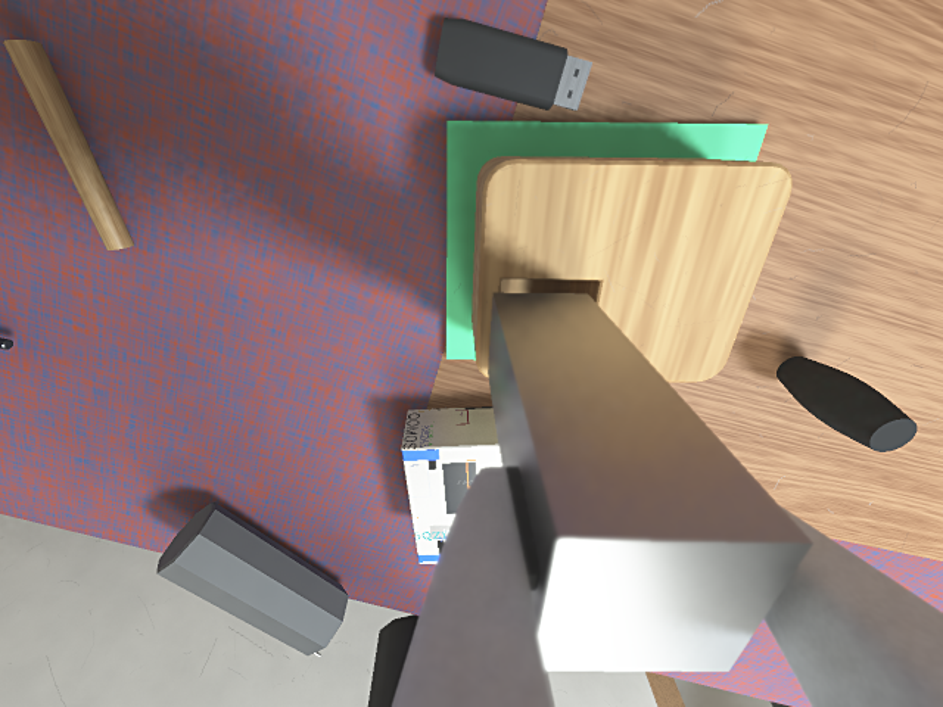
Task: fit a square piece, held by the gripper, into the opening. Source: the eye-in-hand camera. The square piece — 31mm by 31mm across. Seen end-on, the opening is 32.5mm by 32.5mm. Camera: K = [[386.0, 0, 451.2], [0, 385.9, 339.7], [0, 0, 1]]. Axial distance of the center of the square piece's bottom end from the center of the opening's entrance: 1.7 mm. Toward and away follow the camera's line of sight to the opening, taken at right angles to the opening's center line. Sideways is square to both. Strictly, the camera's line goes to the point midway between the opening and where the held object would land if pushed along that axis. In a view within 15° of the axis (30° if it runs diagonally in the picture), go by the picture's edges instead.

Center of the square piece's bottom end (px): [535, 335]
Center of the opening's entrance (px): [545, 325]
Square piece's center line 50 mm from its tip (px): [576, 431]
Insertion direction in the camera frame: [0.00, -0.45, 0.89]
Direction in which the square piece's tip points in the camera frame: [0.00, -0.45, 0.89]
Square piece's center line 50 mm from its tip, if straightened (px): [576, 431]
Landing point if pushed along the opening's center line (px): [534, 333]
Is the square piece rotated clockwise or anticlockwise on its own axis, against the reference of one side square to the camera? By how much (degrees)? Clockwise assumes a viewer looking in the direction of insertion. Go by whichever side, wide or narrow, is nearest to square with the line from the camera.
Clockwise, 26°
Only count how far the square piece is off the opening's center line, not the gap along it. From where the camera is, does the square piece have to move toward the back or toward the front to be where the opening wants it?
front
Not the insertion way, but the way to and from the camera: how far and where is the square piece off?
1.0 mm too far from the camera
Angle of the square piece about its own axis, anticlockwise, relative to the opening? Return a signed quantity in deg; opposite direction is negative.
0
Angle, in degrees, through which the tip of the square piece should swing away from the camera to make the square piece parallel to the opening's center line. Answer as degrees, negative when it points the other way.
0
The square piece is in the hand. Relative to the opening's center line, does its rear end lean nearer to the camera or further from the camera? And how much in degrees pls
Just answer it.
0°
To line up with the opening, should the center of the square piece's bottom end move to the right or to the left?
Right
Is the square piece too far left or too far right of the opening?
left
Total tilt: 0°
